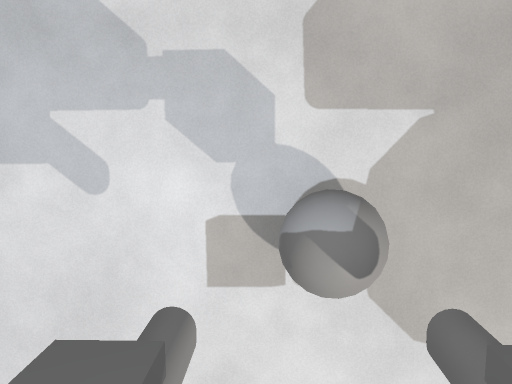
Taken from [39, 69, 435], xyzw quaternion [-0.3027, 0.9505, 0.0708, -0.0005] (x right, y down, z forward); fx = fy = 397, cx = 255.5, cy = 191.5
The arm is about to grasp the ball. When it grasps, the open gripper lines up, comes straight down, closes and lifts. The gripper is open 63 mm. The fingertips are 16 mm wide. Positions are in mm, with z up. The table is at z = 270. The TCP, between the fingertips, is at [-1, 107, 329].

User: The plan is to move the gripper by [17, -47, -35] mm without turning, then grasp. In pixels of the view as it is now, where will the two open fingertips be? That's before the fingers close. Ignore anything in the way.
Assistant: [251, 154] and [433, 152]

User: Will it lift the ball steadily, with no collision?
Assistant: No.

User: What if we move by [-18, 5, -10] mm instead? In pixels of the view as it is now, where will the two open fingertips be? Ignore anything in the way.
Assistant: [242, 358] and [448, 361]

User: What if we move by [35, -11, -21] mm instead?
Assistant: [139, 215] and [332, 214]

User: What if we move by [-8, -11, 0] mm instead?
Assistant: [244, 316] and [474, 318]

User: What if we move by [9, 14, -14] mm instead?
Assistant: [158, 327] and [357, 329]

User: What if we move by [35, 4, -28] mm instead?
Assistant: [125, 245] and [305, 245]

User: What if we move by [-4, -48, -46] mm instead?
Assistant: [299, 184] and [467, 183]
